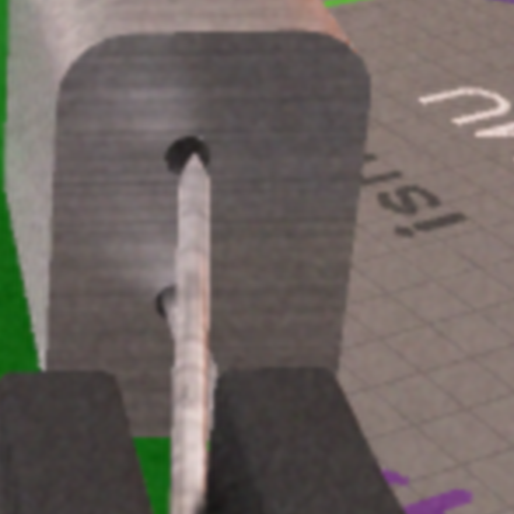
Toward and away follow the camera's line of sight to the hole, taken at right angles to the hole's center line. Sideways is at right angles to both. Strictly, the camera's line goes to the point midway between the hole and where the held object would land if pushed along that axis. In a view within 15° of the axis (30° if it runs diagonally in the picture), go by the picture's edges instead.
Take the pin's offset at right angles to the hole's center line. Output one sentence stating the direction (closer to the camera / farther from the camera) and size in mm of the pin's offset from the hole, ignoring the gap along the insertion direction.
The pin is 1 mm closer to the camera.

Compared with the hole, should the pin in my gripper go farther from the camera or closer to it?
It should go farther from the camera.

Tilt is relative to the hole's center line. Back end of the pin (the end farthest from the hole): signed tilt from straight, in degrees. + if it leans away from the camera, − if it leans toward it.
4°

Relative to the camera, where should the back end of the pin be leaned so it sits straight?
Toward the camera

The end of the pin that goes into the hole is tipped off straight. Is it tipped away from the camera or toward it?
toward

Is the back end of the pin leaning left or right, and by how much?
Left, 15°
